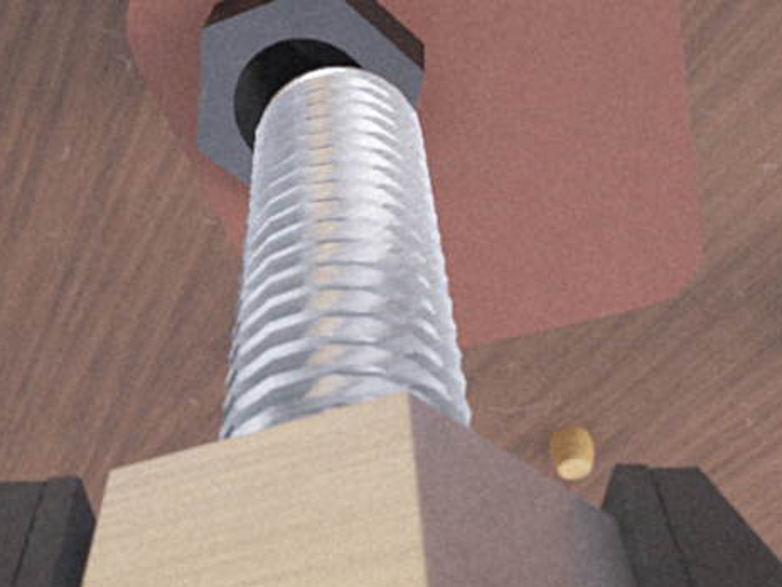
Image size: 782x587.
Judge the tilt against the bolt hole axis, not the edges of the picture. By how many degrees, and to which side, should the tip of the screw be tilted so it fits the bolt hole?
5° to the right

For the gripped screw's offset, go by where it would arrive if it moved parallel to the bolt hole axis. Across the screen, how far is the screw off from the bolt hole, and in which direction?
5.1 mm to the right

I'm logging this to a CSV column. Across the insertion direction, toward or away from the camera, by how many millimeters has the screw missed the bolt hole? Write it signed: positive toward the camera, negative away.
7.8
